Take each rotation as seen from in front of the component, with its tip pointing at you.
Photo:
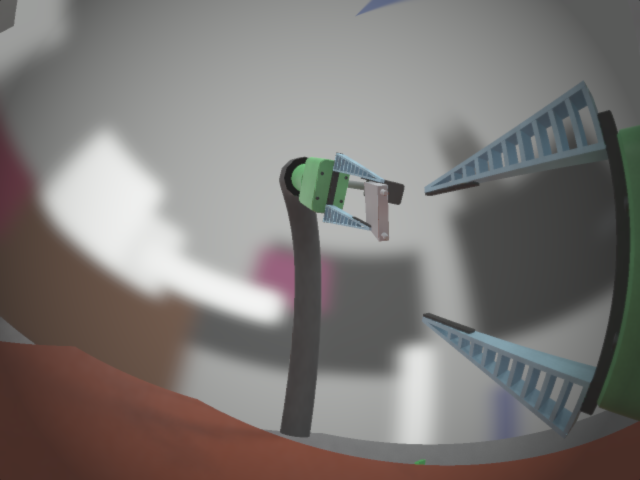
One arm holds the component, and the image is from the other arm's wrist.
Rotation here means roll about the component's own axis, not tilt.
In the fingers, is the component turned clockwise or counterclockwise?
Counterclockwise

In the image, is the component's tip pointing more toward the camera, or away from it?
Toward
